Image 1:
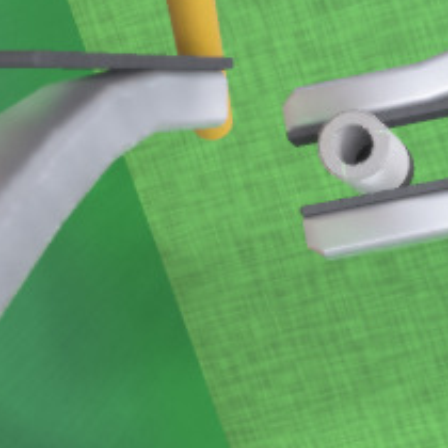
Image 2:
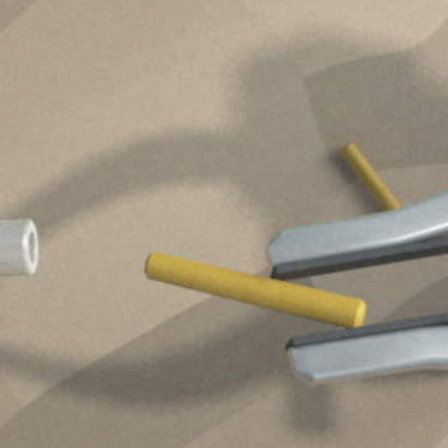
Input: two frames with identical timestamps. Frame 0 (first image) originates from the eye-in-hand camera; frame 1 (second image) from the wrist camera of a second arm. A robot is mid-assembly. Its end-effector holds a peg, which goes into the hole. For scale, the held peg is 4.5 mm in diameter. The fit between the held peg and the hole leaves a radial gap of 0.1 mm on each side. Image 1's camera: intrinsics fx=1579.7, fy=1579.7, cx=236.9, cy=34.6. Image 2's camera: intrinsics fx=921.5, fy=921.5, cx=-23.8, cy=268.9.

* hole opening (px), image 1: (352, 144)
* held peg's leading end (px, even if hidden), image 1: (212, 123)
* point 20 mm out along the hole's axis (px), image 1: (320, 117)
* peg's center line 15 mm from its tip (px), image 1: (201, 59)
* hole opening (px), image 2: (32, 247)
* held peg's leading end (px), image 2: (148, 264)
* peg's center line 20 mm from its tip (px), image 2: (273, 294)
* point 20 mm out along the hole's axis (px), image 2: (166, 243)
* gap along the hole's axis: 16 mm
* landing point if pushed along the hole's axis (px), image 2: (49, 266)
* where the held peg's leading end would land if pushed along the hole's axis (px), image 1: (247, 144)
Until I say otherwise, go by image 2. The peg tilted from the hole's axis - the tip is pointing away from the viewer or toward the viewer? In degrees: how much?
13 degrees away
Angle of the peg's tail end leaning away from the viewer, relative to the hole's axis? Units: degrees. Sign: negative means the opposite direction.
-13
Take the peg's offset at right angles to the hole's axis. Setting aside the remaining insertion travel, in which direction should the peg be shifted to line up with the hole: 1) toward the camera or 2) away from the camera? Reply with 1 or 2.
1
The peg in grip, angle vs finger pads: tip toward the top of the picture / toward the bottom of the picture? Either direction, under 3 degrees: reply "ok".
up
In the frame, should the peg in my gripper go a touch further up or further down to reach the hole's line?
up
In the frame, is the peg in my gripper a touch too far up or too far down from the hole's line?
down
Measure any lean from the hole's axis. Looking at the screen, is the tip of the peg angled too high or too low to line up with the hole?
Too high
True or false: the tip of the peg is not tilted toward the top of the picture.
False
